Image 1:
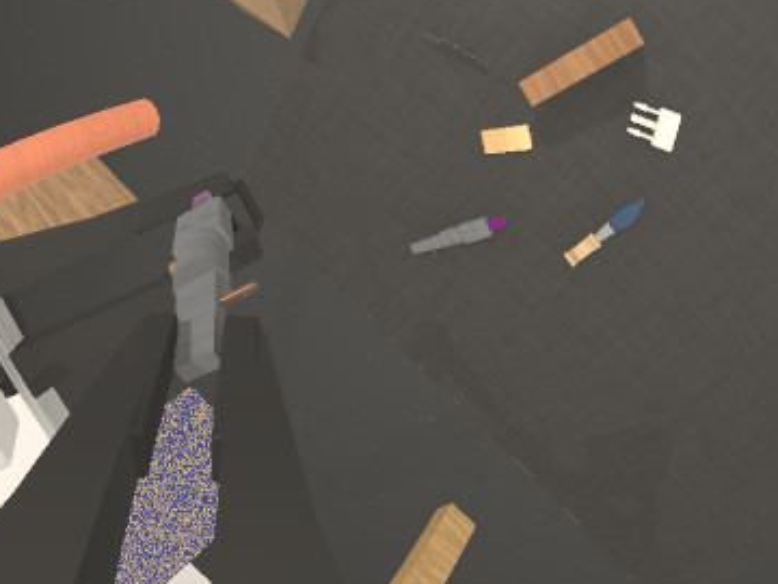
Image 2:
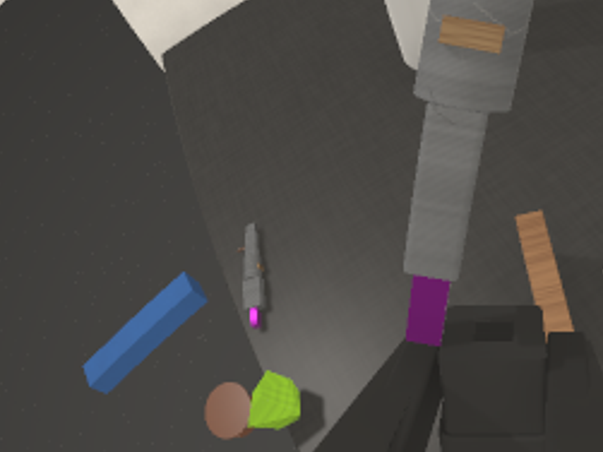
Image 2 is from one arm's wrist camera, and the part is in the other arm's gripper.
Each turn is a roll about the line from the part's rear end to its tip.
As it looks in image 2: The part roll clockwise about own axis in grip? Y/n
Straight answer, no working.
no
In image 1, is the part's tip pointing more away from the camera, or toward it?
away
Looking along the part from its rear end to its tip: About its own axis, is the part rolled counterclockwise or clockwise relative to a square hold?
counterclockwise
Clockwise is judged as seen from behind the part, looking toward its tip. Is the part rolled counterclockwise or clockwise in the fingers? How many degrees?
29 degrees counterclockwise
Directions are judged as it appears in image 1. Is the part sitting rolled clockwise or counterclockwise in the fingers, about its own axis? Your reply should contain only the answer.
counterclockwise
